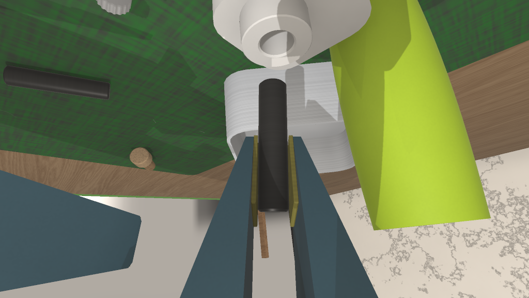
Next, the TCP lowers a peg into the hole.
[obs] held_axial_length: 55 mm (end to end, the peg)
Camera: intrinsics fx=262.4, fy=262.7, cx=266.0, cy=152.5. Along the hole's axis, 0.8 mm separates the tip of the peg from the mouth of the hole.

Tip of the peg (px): (272, 84)
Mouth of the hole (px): (277, 44)
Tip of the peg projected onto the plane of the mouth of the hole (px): (272, 83)
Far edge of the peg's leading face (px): (273, 90)
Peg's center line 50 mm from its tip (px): (273, 198)
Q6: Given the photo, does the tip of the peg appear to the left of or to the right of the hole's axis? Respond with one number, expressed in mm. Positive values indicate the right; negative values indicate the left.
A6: -3.8
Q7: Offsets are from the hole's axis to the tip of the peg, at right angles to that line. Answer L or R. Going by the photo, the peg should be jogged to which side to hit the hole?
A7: R
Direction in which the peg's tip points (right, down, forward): [0.00, -0.97, 0.26]
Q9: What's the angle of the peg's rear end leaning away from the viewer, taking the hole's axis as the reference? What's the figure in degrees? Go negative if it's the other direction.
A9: 3
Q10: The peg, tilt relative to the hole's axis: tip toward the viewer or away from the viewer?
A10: Toward
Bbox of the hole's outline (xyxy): [259, 31, 294, 56]
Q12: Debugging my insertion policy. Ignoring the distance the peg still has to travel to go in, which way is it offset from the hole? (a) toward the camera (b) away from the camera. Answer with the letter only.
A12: b
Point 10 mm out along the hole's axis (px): (280, 68)
